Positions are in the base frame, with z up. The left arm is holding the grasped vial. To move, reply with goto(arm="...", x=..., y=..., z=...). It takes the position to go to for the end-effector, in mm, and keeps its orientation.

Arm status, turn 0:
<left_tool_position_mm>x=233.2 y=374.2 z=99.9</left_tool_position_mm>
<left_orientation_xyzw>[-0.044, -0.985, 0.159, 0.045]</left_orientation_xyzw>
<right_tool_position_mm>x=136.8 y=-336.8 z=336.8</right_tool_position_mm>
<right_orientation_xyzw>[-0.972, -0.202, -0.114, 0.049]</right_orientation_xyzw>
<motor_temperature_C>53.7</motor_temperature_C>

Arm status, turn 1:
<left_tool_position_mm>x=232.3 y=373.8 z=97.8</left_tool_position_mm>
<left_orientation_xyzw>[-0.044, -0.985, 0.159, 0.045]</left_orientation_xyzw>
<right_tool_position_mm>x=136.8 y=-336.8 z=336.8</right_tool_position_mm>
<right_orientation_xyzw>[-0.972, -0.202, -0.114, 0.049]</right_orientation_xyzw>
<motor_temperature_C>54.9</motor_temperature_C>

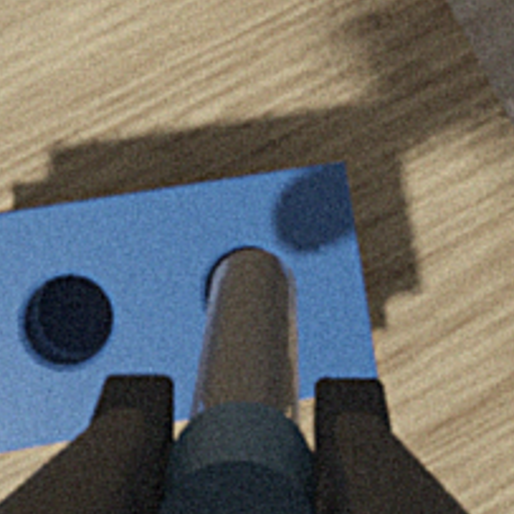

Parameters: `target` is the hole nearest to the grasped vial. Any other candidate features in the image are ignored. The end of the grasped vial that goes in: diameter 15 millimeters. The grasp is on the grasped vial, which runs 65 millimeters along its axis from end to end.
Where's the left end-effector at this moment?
x=232.3 y=373.8 z=97.8

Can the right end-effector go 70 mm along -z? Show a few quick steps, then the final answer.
Now at x=136.8 y=-336.8 z=336.8
Move by x=0.0 y=0.0 z=-70.0
x: 136.8 + 0.0 = 136.8
y: -336.8 + 0.0 = -336.8
z: 336.8 - 70.0 = 266.8
So: goto(arm="right", x=136.8, y=-336.8, z=266.8)
